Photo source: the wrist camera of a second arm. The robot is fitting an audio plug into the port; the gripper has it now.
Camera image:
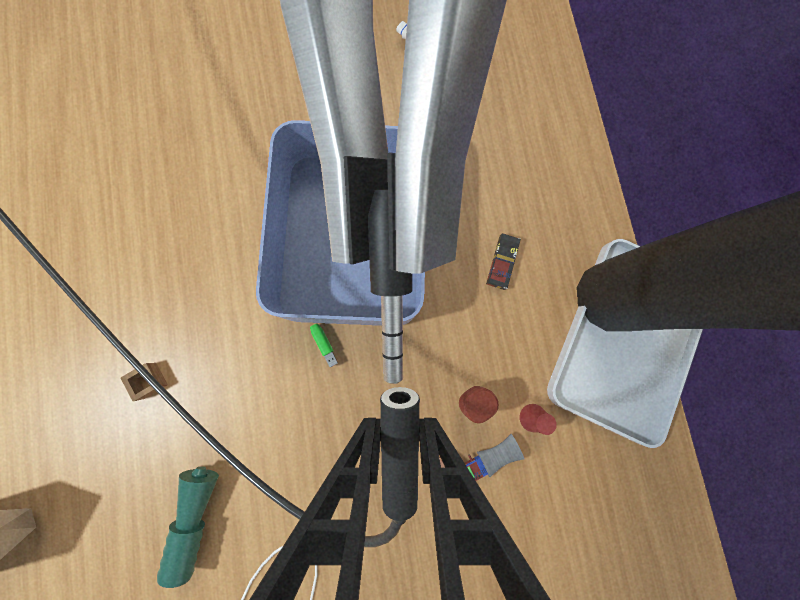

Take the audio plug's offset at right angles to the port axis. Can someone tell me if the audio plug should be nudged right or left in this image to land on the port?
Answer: It should be nudged right.
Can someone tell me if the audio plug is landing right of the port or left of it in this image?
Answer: It's landing left of it.
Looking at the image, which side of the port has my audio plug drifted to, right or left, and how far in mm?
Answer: Left, 2 mm
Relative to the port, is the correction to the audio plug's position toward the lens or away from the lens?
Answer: Toward the lens
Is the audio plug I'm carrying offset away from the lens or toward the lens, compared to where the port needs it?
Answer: It's offset away from the lens.
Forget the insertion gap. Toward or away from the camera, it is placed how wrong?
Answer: Too far away from the camera
